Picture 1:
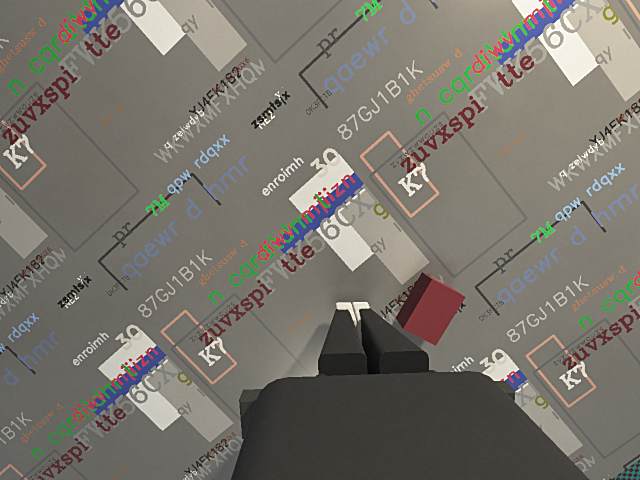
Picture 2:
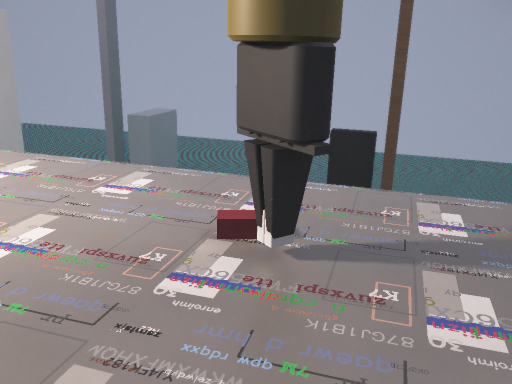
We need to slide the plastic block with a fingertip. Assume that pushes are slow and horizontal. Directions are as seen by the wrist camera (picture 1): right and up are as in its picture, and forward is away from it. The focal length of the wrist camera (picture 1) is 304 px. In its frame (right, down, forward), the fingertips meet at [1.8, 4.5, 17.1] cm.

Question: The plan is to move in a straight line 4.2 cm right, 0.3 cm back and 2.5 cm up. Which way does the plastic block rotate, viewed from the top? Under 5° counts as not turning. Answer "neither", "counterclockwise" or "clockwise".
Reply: clockwise

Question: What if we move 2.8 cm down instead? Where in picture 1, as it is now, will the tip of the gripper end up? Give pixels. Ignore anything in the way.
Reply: [351, 370]
